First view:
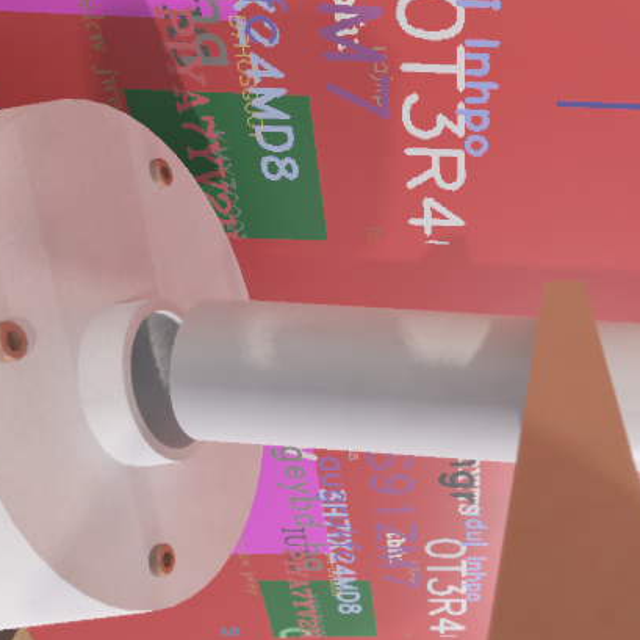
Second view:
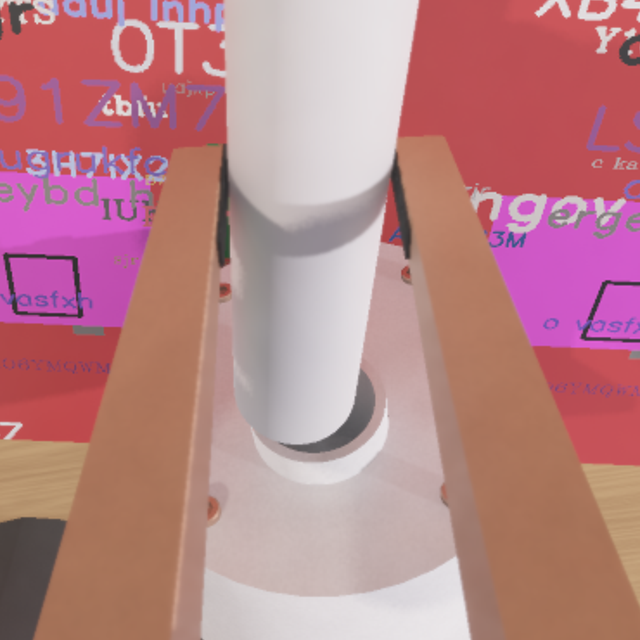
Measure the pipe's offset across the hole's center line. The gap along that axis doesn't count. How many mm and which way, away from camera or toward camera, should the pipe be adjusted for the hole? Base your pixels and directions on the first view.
4 mm away from the camera.
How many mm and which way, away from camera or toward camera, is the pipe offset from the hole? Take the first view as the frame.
4 mm toward the camera.
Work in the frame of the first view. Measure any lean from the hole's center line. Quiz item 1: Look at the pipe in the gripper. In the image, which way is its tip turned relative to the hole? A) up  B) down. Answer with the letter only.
A
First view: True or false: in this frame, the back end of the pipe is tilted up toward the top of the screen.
False
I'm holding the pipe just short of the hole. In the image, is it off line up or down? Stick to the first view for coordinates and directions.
up
